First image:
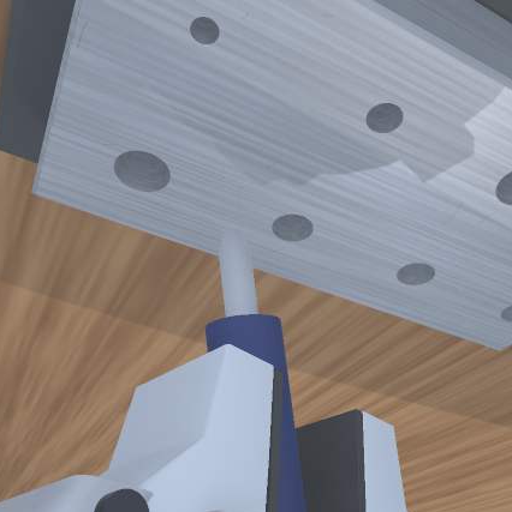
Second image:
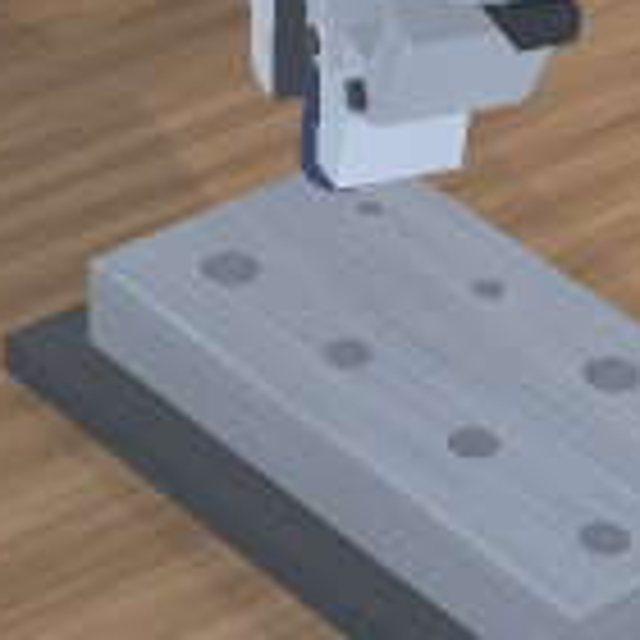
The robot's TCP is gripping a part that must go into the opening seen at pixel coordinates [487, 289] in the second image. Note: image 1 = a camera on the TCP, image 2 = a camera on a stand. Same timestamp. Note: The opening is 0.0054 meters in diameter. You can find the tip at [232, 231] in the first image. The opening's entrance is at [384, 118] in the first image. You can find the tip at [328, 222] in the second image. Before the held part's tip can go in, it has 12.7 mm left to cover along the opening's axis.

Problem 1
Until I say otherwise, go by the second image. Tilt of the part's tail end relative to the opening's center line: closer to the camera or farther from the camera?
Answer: closer
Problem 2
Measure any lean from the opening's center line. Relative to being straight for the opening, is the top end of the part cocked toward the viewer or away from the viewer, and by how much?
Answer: Toward the viewer, 19°
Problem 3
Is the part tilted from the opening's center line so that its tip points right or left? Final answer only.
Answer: left
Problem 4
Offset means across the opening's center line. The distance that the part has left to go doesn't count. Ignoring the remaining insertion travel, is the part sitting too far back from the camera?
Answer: No.
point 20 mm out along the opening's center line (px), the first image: [392, 222]
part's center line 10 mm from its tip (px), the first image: [239, 293]
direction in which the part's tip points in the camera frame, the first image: [-0.13, -0.97, 0.22]
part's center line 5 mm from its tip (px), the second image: [330, 202]
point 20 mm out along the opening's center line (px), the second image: [494, 180]
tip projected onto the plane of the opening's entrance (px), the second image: [326, 291]
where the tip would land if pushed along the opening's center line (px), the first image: [238, 171]
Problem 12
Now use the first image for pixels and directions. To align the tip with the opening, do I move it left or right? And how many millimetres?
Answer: 23 mm right
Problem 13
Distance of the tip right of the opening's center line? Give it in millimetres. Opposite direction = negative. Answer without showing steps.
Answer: -23
